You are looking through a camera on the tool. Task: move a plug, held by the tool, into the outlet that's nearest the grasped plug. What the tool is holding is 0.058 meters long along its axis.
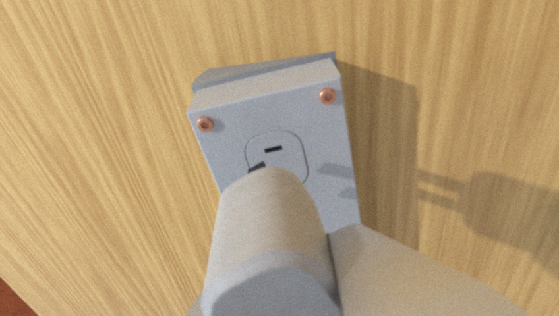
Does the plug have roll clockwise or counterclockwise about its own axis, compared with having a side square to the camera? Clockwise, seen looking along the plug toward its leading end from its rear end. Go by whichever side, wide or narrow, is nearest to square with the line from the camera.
Counterclockwise

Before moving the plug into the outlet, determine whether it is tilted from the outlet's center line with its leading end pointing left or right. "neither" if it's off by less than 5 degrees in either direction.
neither

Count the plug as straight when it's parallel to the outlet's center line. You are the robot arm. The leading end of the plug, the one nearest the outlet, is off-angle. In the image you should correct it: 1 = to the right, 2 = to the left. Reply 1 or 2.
1

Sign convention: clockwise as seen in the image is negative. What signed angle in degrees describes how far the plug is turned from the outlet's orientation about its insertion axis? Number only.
17

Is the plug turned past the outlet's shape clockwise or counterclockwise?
counterclockwise

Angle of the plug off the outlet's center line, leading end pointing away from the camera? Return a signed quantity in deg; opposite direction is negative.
8

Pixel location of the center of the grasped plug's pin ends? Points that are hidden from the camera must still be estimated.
(266, 179)

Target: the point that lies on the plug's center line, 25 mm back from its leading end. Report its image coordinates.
(269, 220)

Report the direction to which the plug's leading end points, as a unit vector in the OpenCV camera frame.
[-0.08, -0.41, 0.91]

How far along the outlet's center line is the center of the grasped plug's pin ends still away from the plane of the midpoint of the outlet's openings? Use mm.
10 mm

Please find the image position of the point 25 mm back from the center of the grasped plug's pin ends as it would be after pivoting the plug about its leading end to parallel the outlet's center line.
(265, 230)

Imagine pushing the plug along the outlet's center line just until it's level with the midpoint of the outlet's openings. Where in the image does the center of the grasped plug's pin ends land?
(266, 164)
